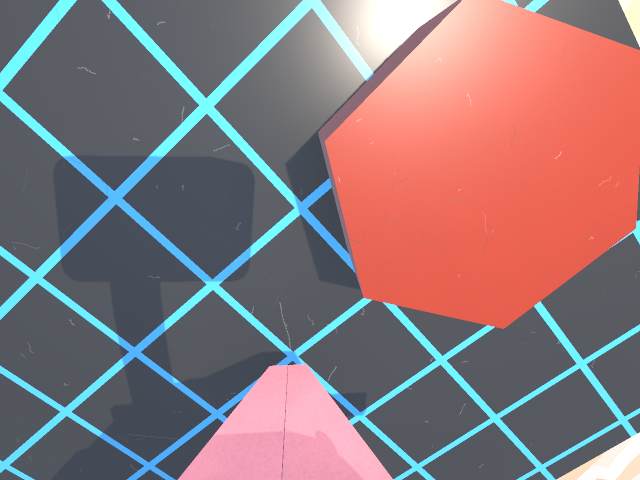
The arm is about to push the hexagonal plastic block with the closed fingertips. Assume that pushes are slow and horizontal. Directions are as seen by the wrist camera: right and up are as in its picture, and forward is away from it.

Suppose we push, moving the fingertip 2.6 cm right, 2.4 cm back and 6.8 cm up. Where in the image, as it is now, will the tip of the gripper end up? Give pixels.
(367, 193)

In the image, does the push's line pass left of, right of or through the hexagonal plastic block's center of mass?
Left of it

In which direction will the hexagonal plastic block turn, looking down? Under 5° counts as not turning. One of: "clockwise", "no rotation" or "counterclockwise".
clockwise
